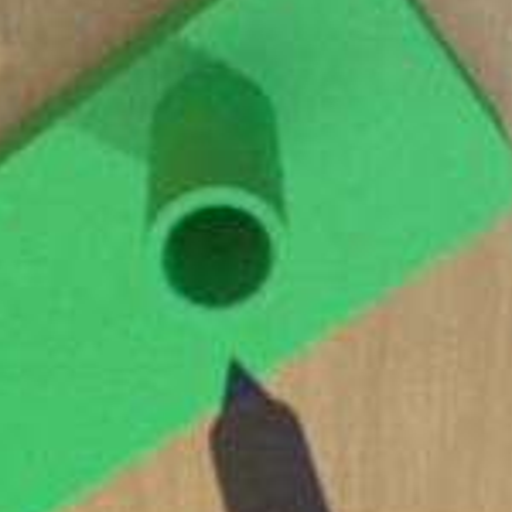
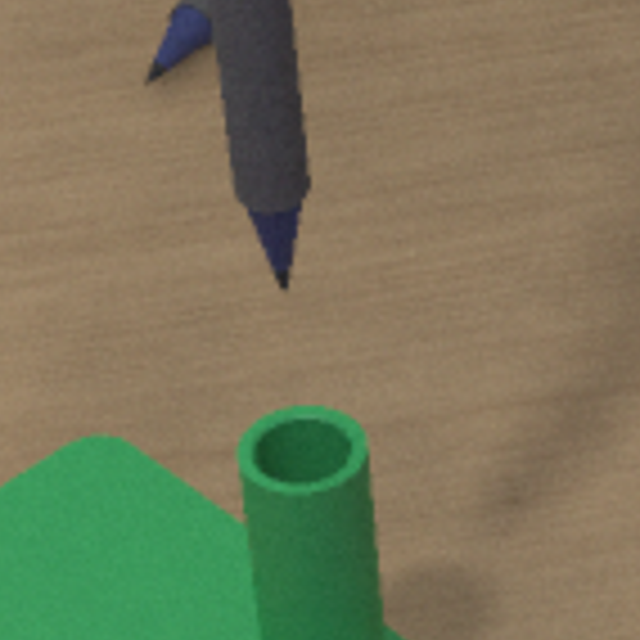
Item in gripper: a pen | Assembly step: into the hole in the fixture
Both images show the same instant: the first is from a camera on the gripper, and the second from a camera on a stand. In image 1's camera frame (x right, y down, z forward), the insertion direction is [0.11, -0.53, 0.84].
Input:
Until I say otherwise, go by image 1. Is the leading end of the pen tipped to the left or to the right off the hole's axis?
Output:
left
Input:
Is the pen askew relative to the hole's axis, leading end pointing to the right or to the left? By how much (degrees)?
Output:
6 deg left
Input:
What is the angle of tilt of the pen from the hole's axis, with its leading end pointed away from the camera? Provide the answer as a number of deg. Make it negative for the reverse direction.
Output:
-1
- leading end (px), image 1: [233, 360]
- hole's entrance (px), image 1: [216, 257]
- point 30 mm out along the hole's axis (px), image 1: [219, 366]
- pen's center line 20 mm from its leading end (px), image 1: [258, 448]
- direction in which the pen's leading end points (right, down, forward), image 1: [0.00, -0.53, 0.85]
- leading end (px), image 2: [284, 288]
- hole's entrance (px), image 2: [302, 448]
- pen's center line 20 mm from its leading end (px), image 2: [270, 172]
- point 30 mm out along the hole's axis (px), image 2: [283, 270]
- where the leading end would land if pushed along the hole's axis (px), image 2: [302, 456]
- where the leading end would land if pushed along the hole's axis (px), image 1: [229, 258]
